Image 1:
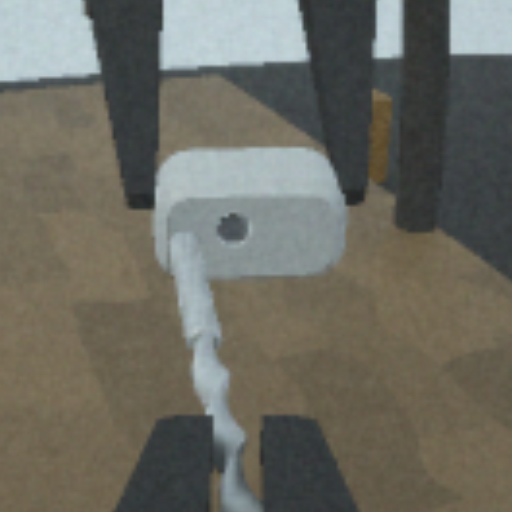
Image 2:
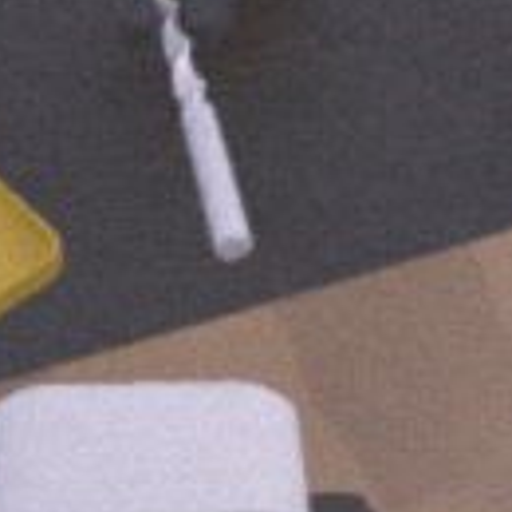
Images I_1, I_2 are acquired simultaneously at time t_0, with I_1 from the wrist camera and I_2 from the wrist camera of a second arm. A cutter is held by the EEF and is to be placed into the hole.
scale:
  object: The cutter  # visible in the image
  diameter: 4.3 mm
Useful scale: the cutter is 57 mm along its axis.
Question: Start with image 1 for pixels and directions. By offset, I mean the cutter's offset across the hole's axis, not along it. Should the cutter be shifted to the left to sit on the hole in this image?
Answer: No
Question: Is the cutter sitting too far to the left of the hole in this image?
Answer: Yes
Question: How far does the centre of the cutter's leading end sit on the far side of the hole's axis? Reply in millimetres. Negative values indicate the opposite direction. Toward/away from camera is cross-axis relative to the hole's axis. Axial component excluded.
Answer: -7.2
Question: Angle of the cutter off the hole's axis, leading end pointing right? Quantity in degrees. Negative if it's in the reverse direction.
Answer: -6
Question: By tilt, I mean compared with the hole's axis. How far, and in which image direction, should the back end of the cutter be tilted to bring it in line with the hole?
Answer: 6° to the left
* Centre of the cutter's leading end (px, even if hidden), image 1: (183, 244)
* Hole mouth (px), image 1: (233, 230)
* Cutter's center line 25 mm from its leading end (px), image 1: (204, 340)
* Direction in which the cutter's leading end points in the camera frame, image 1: [-0.14, -0.43, 0.89]
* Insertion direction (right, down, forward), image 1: [-0.03, -0.43, 0.90]
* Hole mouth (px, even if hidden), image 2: (169, 417)
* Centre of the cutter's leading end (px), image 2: (234, 249)
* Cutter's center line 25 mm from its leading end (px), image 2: (197, 115)
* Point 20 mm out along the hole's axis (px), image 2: (163, 277)
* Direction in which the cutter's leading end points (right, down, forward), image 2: [0.12, 0.75, -0.66]
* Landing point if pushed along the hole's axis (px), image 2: (248, 376)
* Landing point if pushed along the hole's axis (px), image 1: (183, 193)
